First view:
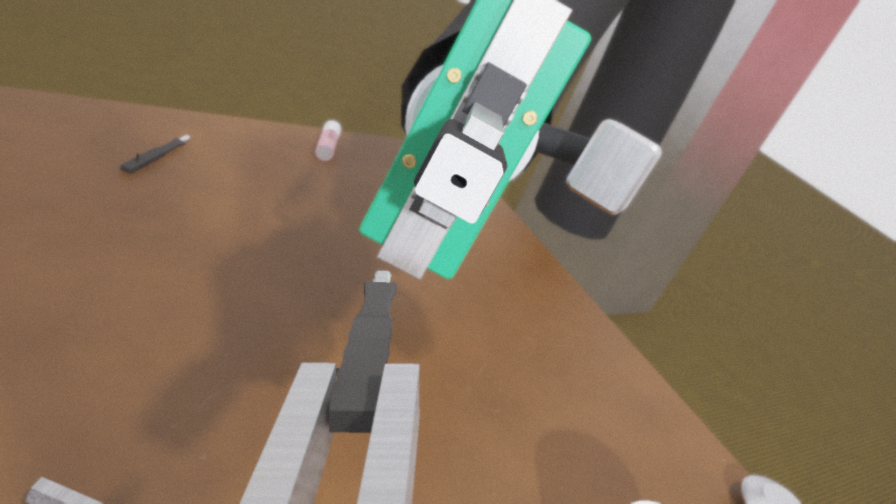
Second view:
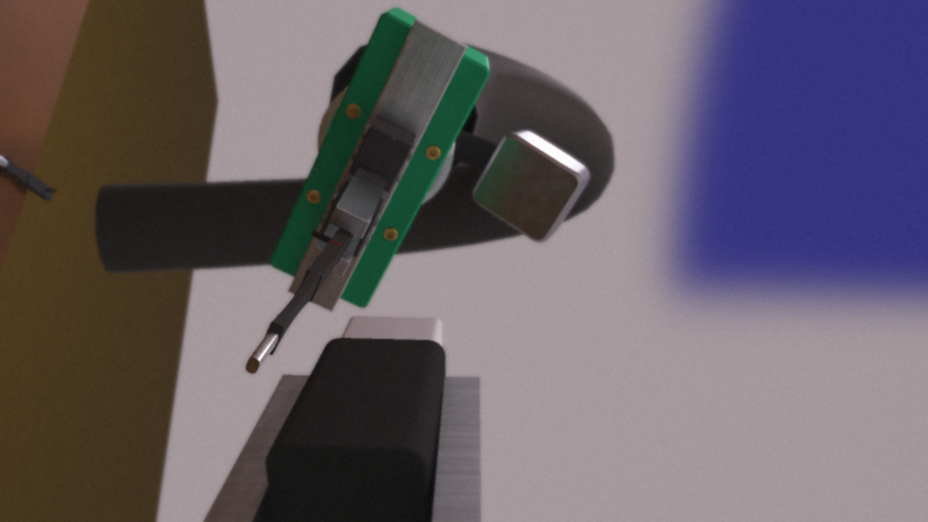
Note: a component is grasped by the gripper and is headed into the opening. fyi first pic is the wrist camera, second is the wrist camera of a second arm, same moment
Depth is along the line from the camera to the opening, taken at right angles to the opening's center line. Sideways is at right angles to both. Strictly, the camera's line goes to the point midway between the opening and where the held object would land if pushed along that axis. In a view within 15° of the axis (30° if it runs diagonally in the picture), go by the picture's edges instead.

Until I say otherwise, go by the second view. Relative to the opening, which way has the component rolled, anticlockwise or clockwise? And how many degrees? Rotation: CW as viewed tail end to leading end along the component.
26° anticlockwise

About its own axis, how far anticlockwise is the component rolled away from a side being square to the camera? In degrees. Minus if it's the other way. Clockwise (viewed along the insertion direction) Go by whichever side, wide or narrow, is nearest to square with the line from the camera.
-11

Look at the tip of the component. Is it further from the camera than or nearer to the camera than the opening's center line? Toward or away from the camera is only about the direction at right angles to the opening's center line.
further

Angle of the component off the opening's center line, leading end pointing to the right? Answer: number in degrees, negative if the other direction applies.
-1

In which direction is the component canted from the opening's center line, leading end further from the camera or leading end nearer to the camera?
further

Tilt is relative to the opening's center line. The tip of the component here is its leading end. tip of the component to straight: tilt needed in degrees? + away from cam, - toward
-5°

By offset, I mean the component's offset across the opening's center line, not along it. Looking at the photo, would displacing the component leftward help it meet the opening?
No

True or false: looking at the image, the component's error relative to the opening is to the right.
False
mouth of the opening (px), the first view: (458, 181)
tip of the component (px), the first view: (382, 275)
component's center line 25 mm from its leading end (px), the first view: (375, 311)
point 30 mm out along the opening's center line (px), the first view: (453, 207)
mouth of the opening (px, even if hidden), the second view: (396, 362)
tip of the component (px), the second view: (252, 365)
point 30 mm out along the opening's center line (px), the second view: (417, 294)
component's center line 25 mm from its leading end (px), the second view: (296, 303)
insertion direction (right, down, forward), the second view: [-0.05, 0.34, -0.94]
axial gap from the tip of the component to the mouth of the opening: 7.5 mm
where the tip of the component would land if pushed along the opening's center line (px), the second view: (237, 386)
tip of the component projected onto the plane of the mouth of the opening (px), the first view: (387, 266)
